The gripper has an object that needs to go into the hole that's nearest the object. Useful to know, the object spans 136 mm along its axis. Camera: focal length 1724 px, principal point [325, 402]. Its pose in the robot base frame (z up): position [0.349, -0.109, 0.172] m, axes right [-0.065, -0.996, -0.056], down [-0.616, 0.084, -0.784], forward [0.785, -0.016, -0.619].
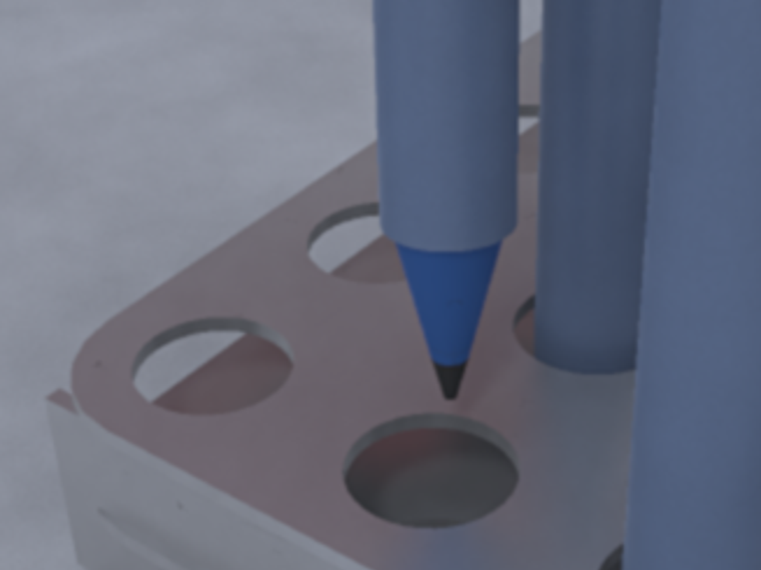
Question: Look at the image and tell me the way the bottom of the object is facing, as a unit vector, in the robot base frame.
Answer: [-0.13, 0.02, -0.99]
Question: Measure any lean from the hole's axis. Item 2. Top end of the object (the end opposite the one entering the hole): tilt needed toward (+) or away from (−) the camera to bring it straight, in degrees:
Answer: 7°
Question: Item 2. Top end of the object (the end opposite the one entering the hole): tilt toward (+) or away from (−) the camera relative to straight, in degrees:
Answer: -7°
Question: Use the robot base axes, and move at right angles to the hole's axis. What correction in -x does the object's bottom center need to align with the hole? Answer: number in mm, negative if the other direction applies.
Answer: 6.3
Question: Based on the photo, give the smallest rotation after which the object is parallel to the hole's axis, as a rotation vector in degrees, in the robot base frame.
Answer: [-1, -7, 0]
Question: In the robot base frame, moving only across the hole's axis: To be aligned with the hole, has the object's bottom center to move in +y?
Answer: Yes
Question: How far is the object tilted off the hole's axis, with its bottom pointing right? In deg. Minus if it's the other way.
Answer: 0
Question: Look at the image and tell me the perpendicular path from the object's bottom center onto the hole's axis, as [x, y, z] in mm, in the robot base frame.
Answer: [-6.3, 3.4, 0.0]
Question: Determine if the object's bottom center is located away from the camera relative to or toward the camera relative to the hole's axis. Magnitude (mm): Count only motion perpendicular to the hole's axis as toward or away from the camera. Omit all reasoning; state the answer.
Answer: 6.6 mm away
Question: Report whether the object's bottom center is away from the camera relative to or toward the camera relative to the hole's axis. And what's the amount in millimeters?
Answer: 6.6 mm away
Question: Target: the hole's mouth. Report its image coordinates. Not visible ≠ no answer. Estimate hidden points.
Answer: [431, 468]
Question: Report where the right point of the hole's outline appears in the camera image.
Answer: [520, 467]
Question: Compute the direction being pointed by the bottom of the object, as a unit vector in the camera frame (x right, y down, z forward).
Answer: [0.05, 0.86, 0.51]
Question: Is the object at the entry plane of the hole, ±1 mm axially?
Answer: No
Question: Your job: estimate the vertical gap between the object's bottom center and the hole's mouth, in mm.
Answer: 6.9
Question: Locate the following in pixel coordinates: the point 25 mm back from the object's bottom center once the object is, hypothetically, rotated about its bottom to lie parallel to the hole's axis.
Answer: [448, 240]
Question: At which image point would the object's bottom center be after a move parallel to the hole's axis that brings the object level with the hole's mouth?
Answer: [450, 436]
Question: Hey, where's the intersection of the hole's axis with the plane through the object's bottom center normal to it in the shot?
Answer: [430, 428]
